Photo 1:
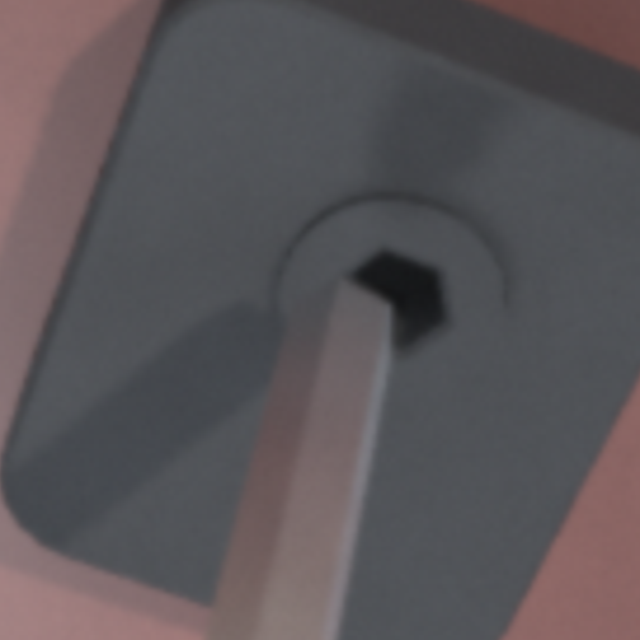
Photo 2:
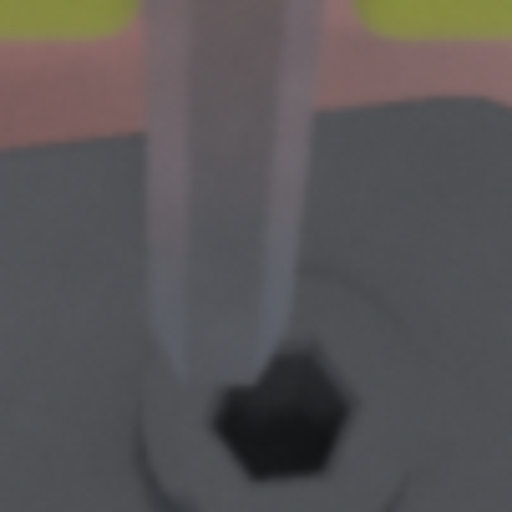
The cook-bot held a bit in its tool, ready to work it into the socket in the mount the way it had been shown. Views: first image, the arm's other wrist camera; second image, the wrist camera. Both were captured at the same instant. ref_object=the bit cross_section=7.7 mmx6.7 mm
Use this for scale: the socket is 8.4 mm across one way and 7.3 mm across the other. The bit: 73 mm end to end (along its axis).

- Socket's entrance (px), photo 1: [392, 304]
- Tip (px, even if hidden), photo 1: [343, 324]
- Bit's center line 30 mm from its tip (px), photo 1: [290, 553]
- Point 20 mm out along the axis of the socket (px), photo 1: [378, 445]
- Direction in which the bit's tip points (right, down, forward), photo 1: [0.05, -0.60, 0.80]
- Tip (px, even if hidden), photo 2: [219, 328]
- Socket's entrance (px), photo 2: [281, 413]
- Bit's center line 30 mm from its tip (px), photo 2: [229, 98]
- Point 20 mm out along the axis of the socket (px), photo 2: [313, 288]
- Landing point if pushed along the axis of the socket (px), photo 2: [209, 386]
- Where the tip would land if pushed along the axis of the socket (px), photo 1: [351, 260]

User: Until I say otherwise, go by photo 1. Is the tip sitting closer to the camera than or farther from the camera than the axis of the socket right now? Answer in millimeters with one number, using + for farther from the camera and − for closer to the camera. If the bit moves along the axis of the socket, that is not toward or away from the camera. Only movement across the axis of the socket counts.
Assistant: -3.1

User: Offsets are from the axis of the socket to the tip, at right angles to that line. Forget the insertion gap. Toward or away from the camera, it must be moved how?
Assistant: Away from the camera

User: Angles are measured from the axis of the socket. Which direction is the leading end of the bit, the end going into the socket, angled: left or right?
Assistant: right

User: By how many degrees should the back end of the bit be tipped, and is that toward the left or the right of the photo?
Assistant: 3°, toward the right.

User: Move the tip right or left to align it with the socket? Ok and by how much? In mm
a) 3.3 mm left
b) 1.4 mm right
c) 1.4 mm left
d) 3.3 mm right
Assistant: d

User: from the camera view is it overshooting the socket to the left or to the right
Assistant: to the left

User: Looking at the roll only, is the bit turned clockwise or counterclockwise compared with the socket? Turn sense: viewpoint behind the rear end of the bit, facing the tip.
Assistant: Clockwise

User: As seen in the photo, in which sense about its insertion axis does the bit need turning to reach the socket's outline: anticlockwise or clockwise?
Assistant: anticlockwise
